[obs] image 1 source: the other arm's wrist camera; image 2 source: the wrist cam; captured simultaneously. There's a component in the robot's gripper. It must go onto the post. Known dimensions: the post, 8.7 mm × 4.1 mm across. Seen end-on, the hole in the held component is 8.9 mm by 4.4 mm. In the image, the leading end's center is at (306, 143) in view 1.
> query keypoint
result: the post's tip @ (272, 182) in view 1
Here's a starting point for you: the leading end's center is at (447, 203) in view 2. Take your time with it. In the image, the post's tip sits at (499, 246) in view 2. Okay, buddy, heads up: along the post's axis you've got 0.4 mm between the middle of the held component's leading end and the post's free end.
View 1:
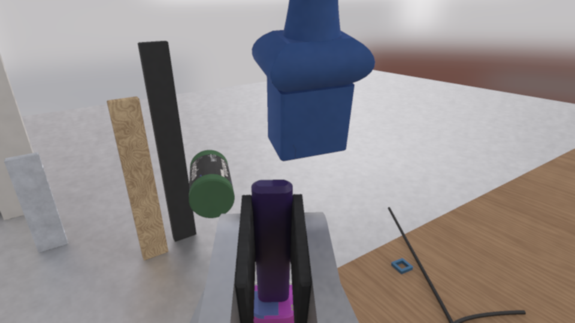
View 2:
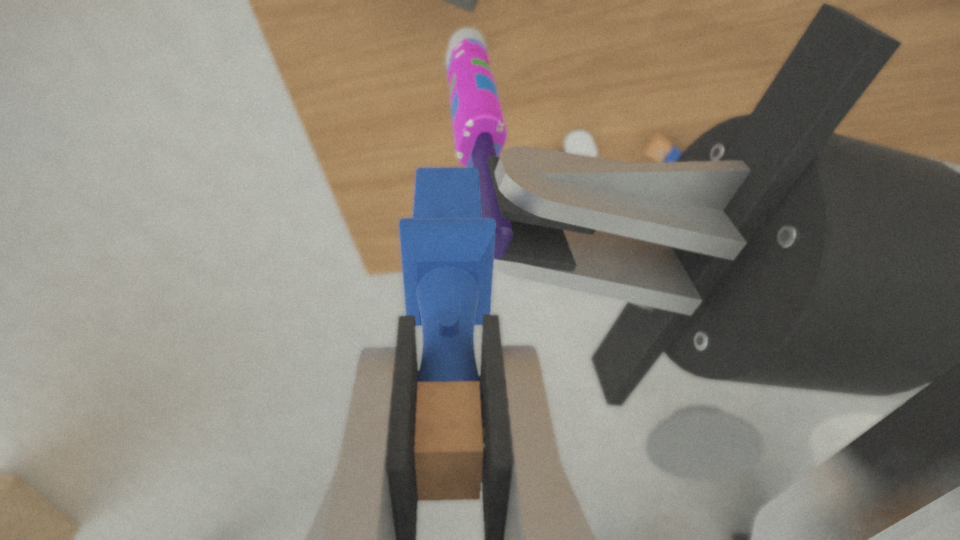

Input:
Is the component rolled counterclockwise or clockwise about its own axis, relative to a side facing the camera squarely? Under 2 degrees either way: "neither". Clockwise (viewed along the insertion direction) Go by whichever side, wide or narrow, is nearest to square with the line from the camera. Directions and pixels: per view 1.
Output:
counterclockwise
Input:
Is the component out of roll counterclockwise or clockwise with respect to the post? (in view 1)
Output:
counterclockwise
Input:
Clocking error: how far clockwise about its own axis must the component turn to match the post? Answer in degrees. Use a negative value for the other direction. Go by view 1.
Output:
+16
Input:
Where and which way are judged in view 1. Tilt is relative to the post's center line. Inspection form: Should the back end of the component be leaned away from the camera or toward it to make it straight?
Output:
The back end should be leaned 2° toward the camera.
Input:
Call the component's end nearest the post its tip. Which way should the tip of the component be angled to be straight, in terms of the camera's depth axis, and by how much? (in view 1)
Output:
Away from the camera, 2°
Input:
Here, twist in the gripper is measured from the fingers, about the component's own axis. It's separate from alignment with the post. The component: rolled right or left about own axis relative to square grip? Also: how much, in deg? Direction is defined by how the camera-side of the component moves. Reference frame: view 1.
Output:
0 degrees
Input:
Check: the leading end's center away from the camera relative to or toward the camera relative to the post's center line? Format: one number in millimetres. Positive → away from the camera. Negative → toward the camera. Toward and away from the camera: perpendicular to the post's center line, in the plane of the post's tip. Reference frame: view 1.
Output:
+13.9
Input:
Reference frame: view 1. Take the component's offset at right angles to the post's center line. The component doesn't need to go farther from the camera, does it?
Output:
No, it doesn't.
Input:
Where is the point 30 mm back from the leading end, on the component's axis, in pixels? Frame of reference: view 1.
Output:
(313, 7)
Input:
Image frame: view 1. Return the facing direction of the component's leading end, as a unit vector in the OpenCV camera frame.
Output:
[-0.01, 0.82, 0.57]
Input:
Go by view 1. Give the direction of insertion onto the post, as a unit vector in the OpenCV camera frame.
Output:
[-0.01, 0.80, 0.60]
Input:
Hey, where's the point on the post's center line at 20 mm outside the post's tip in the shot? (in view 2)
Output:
(512, 317)
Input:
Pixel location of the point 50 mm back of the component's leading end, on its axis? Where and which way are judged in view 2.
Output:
(448, 430)
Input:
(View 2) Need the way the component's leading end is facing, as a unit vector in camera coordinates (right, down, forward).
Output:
[-0.04, -0.65, 0.76]
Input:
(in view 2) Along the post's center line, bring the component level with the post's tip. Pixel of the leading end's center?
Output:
(447, 201)
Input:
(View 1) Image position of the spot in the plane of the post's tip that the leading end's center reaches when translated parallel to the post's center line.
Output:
(305, 145)
